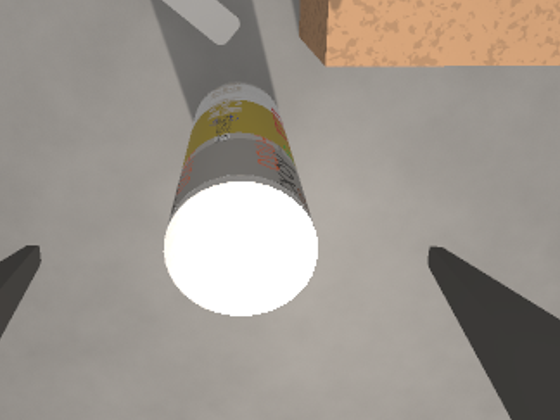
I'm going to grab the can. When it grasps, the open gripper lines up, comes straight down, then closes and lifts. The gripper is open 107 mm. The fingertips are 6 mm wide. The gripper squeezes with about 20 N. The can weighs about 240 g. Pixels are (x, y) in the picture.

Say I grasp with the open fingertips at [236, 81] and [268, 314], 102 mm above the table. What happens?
It's held firmly, and lifts cleanly.
